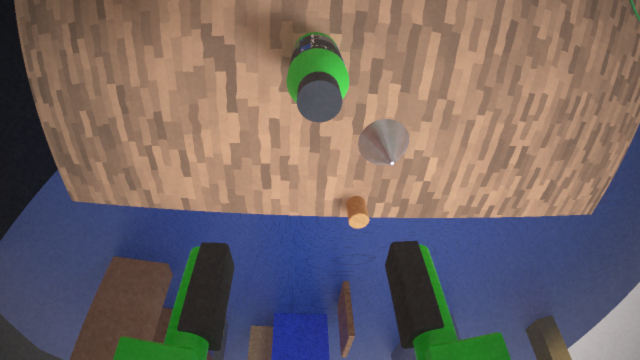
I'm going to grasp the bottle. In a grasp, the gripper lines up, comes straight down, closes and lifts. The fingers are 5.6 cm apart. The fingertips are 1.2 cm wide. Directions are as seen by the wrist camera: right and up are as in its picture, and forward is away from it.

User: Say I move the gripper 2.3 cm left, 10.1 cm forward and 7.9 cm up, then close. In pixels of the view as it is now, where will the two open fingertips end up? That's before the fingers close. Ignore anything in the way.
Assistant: (241, 105) and (321, 104)

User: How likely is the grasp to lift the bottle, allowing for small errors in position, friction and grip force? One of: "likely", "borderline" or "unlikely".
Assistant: unlikely

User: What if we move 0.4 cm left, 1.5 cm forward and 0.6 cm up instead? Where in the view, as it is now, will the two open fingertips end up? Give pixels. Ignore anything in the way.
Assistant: (231, 232) and (369, 231)

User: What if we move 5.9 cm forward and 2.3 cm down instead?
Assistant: (262, 270) and (362, 269)

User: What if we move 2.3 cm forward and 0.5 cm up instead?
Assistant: (246, 232) and (376, 231)

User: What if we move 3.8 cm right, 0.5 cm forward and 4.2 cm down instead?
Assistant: (336, 352) and (463, 337)
